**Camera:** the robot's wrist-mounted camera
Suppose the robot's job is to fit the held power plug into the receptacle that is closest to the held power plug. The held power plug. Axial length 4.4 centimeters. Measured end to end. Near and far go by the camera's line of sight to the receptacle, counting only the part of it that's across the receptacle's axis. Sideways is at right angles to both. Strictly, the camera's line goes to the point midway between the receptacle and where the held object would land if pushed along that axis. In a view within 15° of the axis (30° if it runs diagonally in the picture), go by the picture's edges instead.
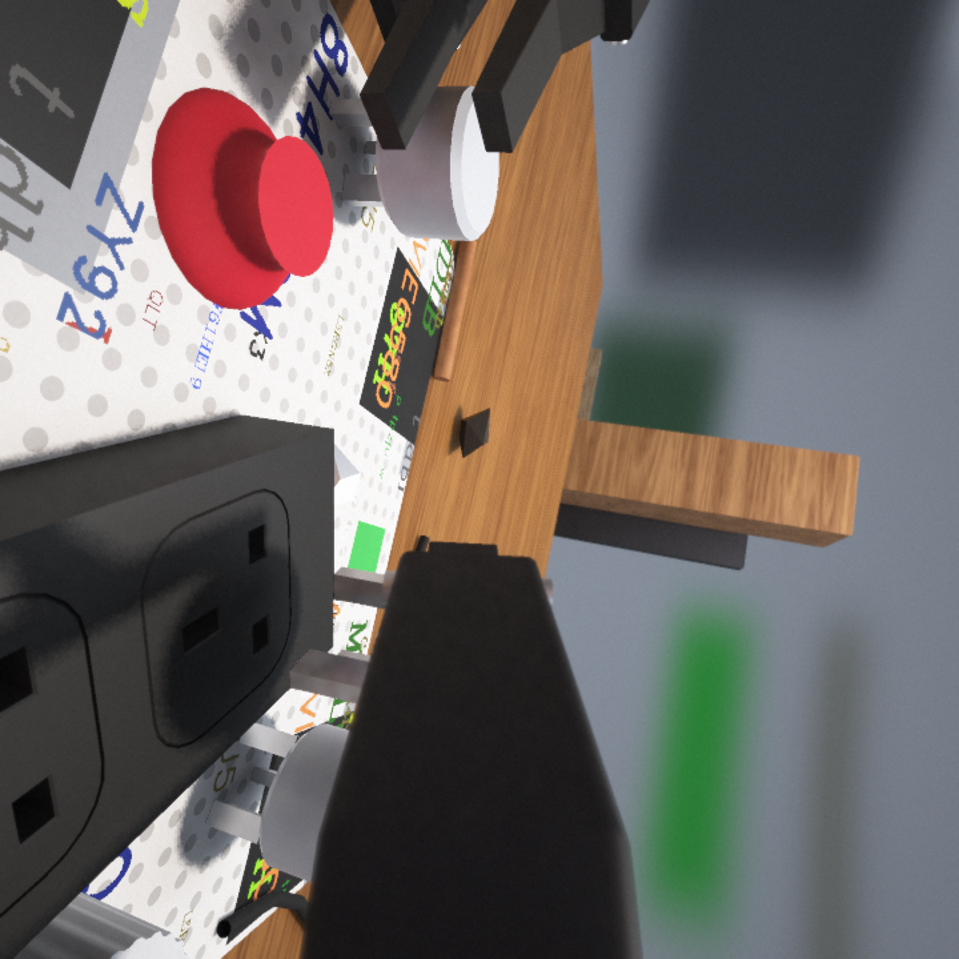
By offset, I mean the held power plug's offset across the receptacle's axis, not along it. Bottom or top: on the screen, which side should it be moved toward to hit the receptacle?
top
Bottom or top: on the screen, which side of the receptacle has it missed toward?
bottom
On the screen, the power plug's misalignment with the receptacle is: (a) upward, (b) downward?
(b) downward
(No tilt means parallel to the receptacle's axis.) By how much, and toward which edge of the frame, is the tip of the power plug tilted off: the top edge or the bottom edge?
2° toward the bottom edge
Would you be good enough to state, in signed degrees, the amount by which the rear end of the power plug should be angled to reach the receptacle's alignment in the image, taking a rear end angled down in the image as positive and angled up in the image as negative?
+2°
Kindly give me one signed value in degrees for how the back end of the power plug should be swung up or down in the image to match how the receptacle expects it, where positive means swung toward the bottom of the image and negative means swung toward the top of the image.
+2°
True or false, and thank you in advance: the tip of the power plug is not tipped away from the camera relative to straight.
True
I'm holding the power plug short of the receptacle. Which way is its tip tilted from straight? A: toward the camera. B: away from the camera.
A
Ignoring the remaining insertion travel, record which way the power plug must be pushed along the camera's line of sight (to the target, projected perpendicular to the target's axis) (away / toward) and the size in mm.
Toward, 13.6 mm
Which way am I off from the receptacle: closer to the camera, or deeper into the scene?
Deeper into the scene.
